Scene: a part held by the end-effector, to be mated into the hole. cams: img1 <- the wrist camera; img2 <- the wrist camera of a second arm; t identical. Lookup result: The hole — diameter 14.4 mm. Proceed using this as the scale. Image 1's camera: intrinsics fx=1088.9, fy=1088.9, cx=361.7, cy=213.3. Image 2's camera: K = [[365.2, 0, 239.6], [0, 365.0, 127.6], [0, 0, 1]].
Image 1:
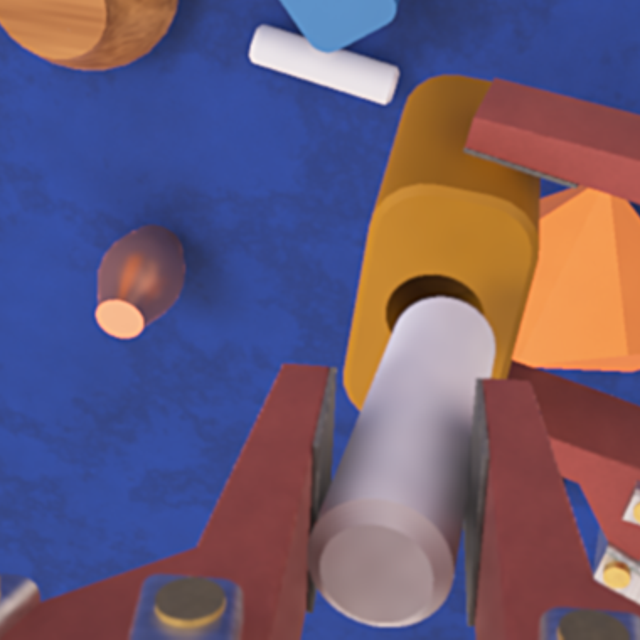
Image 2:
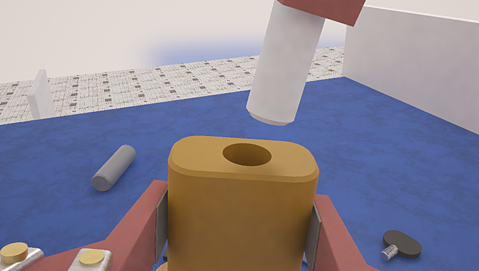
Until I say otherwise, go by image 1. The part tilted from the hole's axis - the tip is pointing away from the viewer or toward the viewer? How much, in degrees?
10° away
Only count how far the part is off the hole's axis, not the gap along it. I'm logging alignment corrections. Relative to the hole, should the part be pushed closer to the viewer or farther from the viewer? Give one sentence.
It should be pushed farther from the viewer.
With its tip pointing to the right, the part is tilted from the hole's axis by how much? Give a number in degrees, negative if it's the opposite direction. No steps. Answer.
4
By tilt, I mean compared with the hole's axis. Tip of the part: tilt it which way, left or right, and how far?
4° to the left
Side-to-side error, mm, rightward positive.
1.9 mm
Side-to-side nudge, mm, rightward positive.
-1.9 mm
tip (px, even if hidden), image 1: [445, 340]
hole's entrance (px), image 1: [434, 316]
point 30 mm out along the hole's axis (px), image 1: [413, 453]
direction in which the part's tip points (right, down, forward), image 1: [0.19, -0.30, 0.93]
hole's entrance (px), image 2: [247, 153]
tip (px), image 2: [268, 118]
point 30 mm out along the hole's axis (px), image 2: [257, 50]
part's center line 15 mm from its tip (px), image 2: [283, 65]
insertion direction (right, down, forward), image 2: [-0.08, 0.92, 0.39]
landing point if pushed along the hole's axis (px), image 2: [263, 157]
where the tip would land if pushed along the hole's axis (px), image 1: [451, 291]
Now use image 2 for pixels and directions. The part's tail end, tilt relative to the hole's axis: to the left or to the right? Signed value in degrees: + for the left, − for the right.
-9
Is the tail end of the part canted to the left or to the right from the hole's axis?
right
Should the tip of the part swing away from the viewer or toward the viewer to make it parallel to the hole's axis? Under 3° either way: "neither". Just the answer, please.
away
